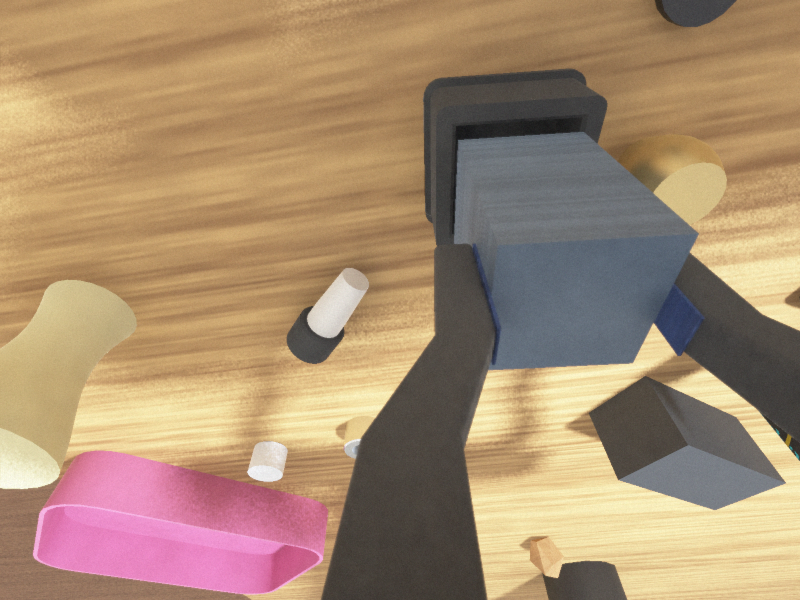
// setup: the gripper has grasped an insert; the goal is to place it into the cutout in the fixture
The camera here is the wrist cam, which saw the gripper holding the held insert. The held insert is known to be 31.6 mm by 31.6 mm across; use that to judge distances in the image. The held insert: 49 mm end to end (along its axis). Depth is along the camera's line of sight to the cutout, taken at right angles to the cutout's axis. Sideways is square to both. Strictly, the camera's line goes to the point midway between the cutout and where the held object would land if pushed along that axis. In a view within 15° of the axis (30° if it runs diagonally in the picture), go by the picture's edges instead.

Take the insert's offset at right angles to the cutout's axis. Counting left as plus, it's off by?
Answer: 1.2 mm
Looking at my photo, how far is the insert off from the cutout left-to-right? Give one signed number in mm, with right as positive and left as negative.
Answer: -1.2 mm
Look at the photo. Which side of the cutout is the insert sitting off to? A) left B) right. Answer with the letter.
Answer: A
